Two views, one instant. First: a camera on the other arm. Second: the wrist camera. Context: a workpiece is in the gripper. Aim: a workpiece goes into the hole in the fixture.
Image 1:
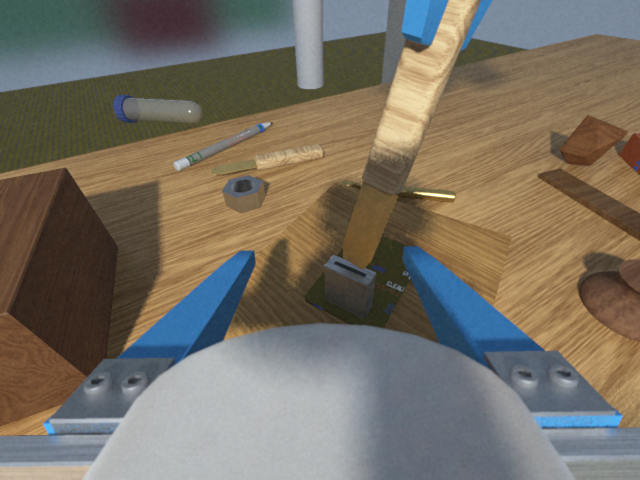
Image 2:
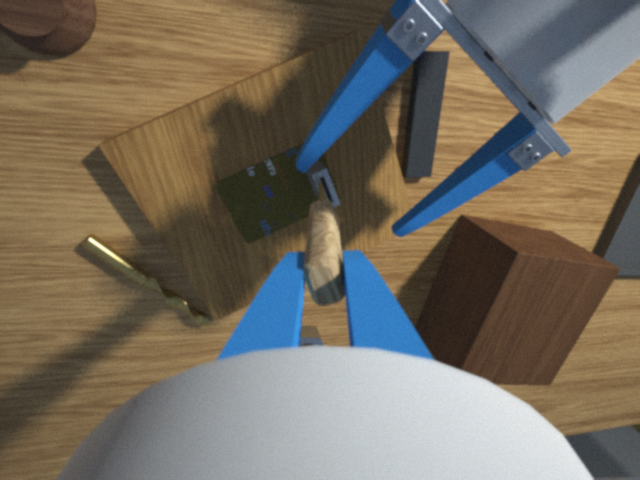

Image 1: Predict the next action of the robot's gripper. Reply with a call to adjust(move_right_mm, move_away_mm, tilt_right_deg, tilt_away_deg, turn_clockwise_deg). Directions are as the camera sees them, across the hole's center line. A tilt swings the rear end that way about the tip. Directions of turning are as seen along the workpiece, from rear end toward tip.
adjust(-1.5, -1.6, -13, -7, -4)

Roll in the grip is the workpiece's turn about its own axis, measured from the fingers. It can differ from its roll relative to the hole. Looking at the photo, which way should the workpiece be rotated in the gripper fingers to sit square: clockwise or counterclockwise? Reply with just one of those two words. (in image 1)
clockwise
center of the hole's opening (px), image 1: x=349, y=268
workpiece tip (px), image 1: x=352, y=263
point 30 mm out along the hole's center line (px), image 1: x=351, y=225
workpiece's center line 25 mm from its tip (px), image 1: x=367, y=225
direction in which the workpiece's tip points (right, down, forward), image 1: [-0.22, 0.78, 0.59]
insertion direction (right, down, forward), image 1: [0.02, 0.73, 0.68]
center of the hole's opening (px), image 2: x=326, y=190
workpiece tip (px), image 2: x=324, y=191
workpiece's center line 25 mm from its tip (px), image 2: x=324, y=203
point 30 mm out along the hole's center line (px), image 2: x=340, y=206
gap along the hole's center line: 0.0024 m
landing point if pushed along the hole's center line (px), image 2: x=323, y=190
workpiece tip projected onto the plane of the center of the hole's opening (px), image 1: x=352, y=266

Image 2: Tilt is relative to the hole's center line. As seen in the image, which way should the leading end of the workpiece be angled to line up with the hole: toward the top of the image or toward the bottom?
top

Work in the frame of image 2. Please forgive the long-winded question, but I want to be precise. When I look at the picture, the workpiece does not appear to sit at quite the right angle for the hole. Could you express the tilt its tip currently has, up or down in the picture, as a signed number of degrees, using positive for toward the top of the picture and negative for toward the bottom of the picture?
-4°

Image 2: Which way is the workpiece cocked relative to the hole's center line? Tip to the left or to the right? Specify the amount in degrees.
right, 14 degrees
